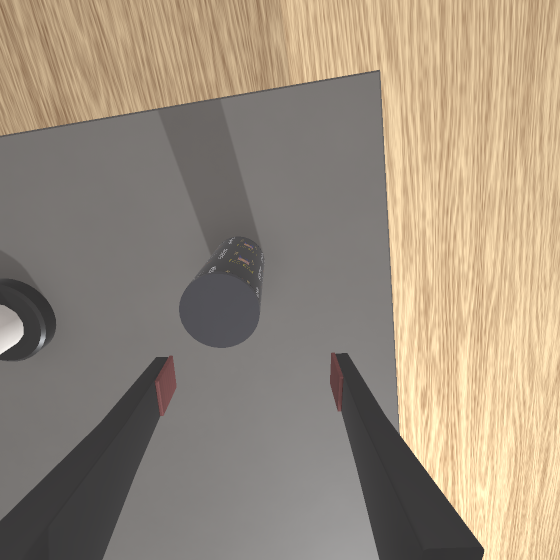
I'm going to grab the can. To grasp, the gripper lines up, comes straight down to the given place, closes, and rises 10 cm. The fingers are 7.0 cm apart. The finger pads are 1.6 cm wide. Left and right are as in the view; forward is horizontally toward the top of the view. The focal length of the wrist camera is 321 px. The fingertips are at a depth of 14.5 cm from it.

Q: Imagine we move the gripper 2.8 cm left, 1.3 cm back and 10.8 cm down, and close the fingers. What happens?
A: It's held firmly, and lifts cleanly.

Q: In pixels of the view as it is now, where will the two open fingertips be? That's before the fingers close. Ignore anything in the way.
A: (180, 307) and (270, 305)

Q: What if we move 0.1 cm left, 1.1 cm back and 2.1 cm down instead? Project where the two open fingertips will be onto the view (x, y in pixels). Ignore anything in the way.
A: (186, 366) and (320, 363)

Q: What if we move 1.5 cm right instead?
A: (208, 370) and (362, 367)

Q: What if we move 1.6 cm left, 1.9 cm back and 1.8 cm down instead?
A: (158, 383) and (292, 380)

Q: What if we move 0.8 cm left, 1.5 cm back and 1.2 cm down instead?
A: (169, 384) and (309, 380)

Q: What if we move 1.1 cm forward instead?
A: (172, 349) and (331, 346)

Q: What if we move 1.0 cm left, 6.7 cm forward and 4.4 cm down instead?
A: (167, 209) and (302, 207)

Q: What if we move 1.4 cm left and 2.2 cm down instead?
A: (160, 347) and (296, 344)

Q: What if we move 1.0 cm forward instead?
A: (172, 352) and (331, 349)
